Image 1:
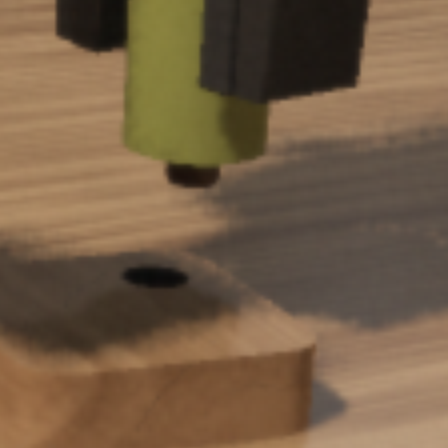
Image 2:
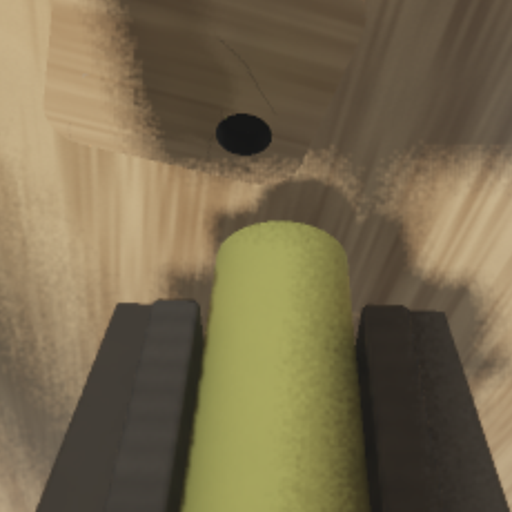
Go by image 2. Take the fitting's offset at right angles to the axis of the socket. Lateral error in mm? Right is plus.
7.3 mm
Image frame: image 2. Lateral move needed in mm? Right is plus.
-7.3 mm
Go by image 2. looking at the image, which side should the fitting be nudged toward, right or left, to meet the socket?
left
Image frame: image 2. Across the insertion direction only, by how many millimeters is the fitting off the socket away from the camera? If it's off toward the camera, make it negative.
+11.6 mm
